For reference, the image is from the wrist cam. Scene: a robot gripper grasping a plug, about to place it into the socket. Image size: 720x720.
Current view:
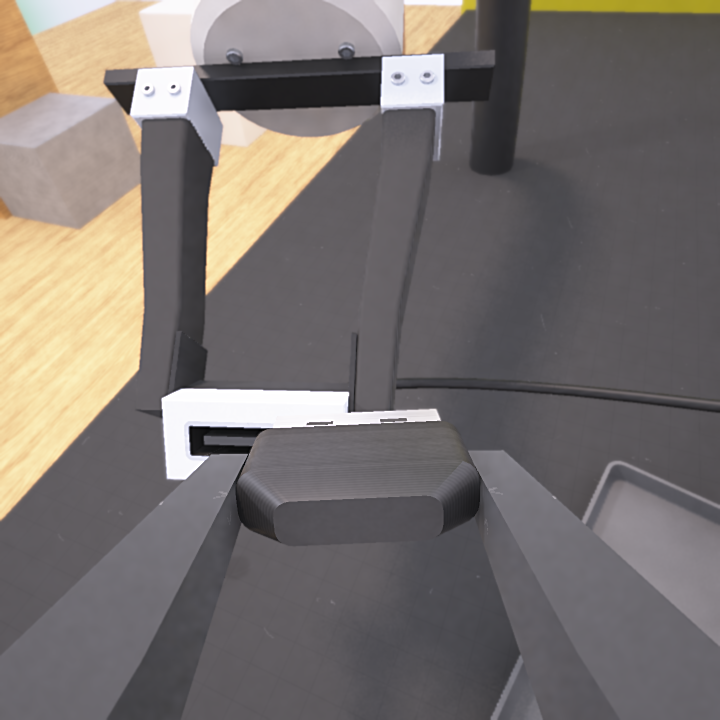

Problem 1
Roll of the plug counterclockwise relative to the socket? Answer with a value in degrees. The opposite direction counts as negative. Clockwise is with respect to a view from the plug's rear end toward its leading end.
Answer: 2

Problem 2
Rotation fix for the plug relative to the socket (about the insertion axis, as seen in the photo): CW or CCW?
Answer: CW

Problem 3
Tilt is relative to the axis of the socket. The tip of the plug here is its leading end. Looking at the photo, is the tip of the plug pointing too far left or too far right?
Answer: It's pointing too far left.

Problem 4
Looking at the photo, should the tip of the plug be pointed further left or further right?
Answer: It should be pointed further right.

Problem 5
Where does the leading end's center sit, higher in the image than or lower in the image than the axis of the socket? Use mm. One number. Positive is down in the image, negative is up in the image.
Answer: -10

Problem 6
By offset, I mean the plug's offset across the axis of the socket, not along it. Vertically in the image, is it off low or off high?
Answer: High

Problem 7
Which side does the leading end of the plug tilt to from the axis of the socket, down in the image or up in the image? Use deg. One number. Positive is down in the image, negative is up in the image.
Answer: -7

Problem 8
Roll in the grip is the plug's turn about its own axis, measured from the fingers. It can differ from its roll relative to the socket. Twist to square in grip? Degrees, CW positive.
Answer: +2°
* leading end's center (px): (357, 428)
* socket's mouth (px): (252, 442)
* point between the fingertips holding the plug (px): (357, 467)
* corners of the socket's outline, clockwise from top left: (188, 425), (317, 429), (318, 460), (190, 455)
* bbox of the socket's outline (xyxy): [188, 425, 318, 460]
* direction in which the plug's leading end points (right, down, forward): [-0.01, -0.29, 0.96]
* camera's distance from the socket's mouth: 12.9 cm
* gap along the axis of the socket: 18 mm
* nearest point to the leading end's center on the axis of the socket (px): (224, 471)
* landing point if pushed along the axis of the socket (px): (366, 404)
